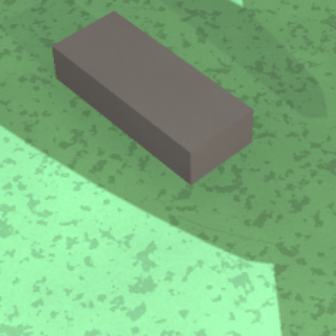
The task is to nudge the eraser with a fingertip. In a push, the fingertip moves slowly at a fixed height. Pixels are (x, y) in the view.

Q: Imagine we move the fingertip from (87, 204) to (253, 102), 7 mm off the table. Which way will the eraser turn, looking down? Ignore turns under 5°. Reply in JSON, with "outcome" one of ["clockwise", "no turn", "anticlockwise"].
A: {"outcome": "anticlockwise"}
